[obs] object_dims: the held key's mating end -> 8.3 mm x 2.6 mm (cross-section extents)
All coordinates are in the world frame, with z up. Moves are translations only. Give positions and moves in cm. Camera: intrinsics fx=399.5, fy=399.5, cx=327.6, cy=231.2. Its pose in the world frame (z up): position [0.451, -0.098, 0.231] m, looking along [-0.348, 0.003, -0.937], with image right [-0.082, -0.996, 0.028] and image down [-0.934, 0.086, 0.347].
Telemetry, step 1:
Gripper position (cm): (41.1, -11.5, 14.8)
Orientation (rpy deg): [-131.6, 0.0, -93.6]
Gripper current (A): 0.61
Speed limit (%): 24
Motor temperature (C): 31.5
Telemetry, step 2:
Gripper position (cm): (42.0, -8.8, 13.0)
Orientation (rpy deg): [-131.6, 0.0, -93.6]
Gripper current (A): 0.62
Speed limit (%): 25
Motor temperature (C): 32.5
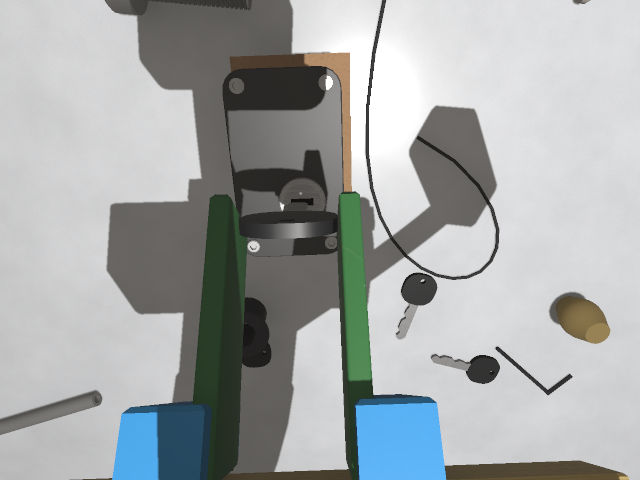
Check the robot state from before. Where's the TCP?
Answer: (42.0, -8.8, 13.0)
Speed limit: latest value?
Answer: 25%
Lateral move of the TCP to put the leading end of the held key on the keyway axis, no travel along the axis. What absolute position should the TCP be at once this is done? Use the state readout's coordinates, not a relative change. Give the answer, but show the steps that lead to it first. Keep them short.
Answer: Now at (42.0, -8.8, 13.0)
Move by (0.1, -0.2, 0.0)
x: 42.0 + 0.1 = 42.1
y: -8.8 - 0.2 = -9.0
z: 13.0 + 0.0 = 13.0
Answer: (42.1, -9.0, 13.0)
